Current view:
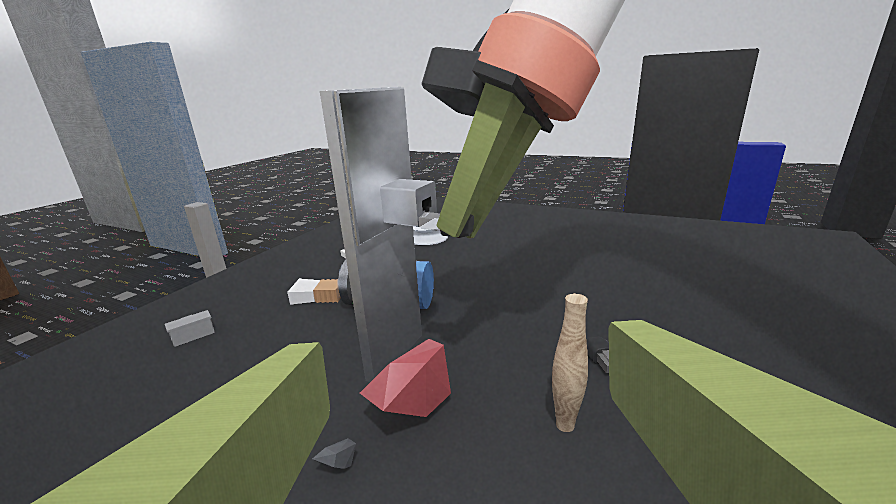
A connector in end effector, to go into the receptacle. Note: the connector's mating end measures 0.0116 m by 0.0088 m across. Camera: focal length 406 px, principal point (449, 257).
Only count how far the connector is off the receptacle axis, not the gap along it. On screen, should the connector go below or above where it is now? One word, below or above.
above
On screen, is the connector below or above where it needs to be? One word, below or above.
below
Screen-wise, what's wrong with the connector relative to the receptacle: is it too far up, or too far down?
It's too far down on the screen.
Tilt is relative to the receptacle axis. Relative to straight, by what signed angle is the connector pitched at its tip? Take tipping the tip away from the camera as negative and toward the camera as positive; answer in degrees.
+10°
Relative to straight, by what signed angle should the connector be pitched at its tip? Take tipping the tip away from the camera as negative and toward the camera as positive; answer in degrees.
-10°
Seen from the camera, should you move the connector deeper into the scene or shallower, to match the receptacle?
Deeper
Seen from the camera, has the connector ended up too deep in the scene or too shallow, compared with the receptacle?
Too shallow
